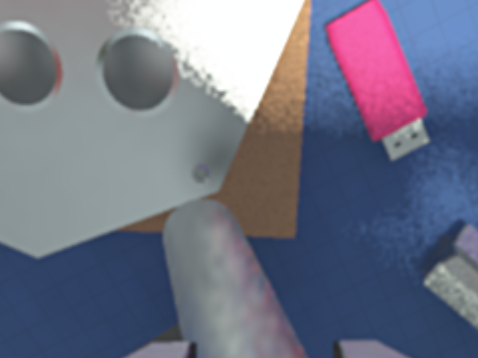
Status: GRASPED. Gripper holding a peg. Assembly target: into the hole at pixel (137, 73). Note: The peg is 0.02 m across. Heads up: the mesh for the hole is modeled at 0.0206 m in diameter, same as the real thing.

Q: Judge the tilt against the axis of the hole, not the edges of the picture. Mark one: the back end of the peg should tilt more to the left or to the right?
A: left
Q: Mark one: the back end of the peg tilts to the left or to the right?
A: right
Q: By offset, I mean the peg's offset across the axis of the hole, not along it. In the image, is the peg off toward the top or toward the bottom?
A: Bottom
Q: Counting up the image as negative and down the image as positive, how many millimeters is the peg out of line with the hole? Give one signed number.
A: +34.4 mm
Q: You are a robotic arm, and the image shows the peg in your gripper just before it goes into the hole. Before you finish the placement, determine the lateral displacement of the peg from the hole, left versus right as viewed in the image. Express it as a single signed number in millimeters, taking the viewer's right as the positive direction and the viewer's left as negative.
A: +20.4 mm
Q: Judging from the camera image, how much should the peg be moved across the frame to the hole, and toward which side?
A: 20.4 mm toward the left
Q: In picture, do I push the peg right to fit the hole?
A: No
